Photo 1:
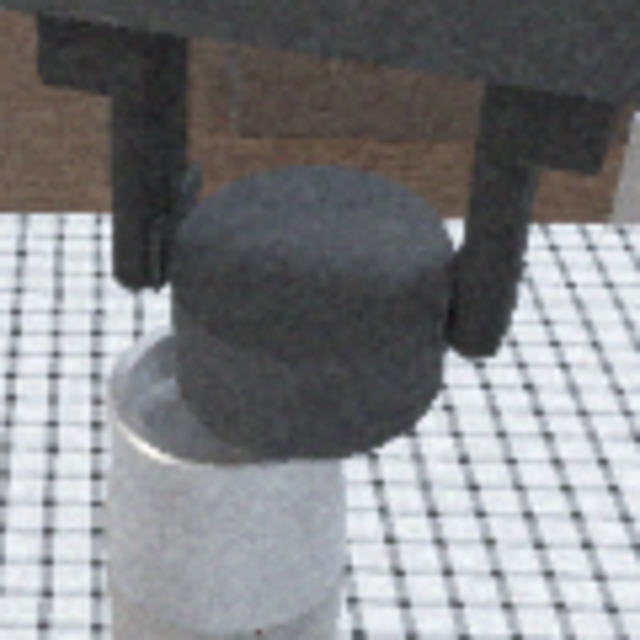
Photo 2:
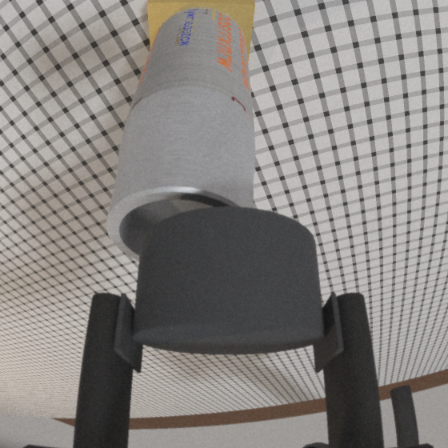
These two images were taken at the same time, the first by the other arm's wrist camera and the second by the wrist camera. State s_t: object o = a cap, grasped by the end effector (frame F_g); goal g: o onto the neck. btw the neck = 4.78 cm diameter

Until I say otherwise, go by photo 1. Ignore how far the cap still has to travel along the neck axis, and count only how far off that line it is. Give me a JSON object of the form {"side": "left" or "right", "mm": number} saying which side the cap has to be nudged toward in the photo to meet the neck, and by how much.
{"side": "left", "mm": 15.7}
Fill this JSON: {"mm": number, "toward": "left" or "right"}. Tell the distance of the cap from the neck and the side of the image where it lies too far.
{"mm": 15.7, "toward": "right"}
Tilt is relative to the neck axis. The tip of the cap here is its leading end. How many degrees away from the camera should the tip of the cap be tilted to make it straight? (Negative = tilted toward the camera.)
-5°
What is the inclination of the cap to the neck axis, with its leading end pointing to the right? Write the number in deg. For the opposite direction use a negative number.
2
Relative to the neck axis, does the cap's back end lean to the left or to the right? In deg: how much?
2° left
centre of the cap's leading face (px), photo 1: [308, 361]
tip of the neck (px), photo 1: [226, 385]
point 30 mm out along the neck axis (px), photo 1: [227, 264]
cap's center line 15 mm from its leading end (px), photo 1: [309, 306]
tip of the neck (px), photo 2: [180, 237]
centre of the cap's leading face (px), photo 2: [228, 251]
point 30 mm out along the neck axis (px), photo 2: [173, 329]
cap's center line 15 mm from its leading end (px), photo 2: [228, 300]
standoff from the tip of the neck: 7.2 mm
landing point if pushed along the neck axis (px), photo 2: [228, 231]
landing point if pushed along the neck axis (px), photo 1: [306, 389]
